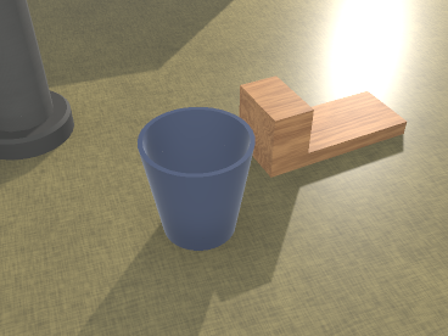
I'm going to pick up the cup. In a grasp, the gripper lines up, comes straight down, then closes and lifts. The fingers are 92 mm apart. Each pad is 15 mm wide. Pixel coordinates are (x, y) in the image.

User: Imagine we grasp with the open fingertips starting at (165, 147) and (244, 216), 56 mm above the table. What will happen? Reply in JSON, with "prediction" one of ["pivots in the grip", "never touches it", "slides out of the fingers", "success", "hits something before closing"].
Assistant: {"prediction": "hits something before closing"}
